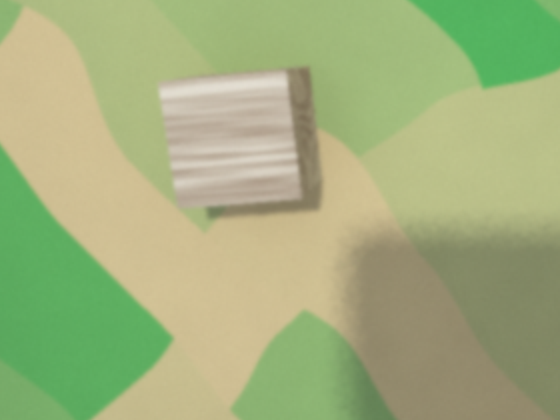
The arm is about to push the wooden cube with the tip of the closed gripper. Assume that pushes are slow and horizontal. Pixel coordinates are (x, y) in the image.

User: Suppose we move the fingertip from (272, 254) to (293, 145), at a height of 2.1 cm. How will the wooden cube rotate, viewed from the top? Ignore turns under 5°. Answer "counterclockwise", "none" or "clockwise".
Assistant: counterclockwise
